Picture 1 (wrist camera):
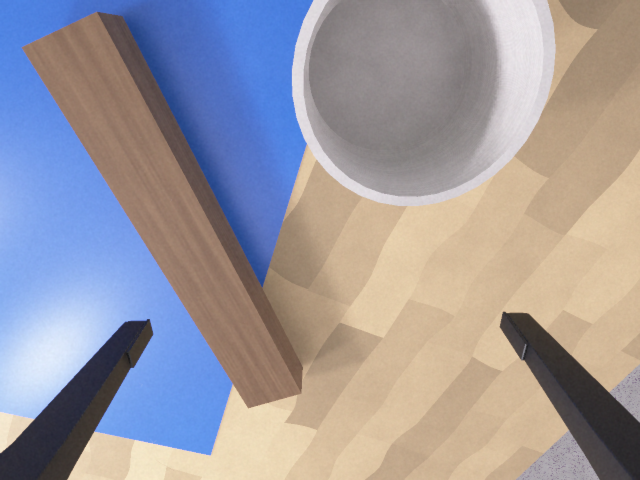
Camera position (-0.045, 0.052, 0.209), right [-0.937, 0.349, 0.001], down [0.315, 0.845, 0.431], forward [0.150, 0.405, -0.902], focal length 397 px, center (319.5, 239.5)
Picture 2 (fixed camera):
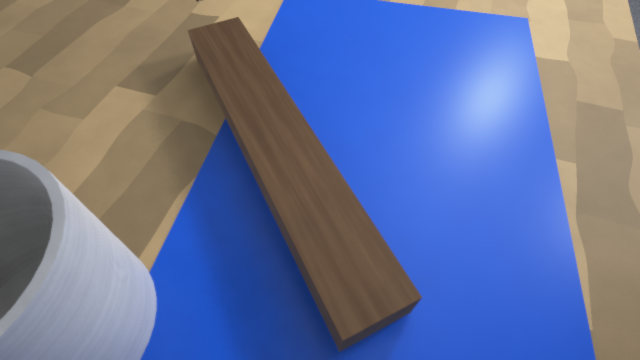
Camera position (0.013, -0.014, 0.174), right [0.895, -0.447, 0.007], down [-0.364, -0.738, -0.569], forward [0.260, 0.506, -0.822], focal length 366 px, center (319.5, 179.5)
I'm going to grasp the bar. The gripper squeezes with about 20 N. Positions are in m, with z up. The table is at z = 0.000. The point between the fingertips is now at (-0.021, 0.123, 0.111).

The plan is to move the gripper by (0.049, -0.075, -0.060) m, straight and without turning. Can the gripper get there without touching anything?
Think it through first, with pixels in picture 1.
Path of the gripper's tip: (325, 322) to (135, 112)
Height above the table: 0.111 m to 0.051 m
After 0.064 m, a finger hits the mug at (354, 191).
Answer: No

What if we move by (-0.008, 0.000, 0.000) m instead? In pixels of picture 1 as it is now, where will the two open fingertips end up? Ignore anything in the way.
(173, 319) and (526, 311)

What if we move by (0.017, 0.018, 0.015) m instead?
(113, 421) and (474, 415)

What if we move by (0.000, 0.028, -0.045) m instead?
(225, 310) and (468, 305)

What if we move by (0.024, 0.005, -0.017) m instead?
(118, 325) and (414, 318)
